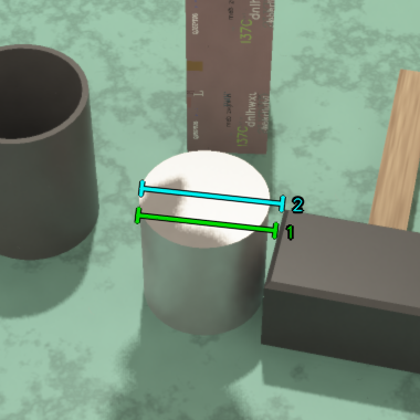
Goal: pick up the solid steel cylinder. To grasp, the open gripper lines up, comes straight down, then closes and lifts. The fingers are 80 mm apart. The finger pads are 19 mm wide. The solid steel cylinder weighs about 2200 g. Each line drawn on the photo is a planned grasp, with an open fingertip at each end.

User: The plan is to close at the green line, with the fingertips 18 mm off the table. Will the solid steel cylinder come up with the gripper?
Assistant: No.
